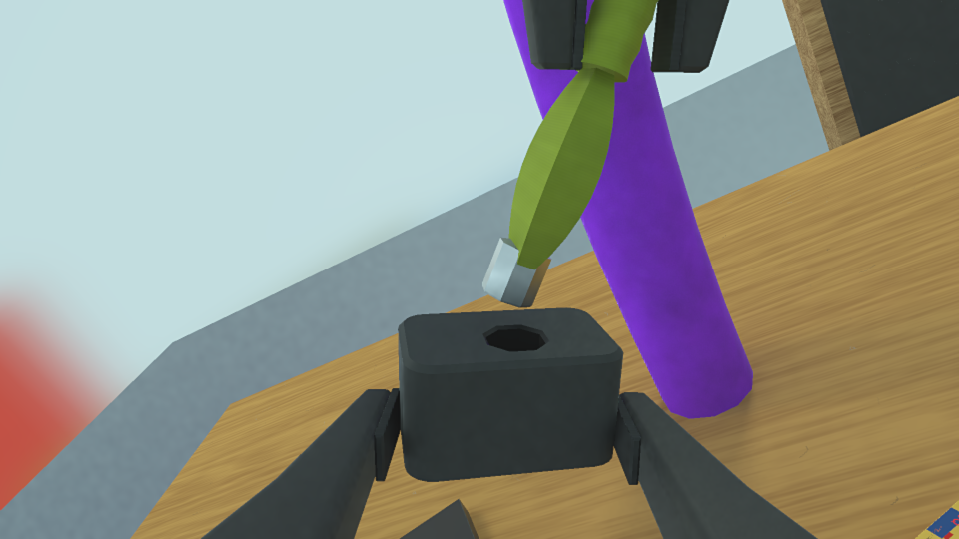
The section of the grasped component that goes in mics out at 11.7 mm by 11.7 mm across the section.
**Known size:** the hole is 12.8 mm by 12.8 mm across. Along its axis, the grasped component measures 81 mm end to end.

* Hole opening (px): x=515, y=337
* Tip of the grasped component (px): x=506, y=296
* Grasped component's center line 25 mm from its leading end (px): x=547, y=195
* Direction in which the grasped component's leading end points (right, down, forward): [-0.35, 0.91, 0.22]
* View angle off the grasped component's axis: 76°
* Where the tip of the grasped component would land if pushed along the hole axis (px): x=505, y=328
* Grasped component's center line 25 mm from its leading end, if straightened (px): x=510, y=189
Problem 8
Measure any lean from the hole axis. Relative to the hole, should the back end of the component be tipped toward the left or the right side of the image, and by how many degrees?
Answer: Toward the left side, 19 degrees
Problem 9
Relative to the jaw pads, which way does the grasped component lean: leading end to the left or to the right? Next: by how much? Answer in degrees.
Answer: 20° left
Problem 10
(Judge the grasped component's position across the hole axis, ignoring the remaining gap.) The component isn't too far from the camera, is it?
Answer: Yes, it is.
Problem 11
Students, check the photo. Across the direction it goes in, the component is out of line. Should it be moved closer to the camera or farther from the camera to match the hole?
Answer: Closer
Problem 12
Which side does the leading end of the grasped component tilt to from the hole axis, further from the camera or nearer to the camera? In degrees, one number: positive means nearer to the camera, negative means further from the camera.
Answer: 5
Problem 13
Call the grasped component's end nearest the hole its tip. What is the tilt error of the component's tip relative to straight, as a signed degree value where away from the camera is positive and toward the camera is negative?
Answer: -5°
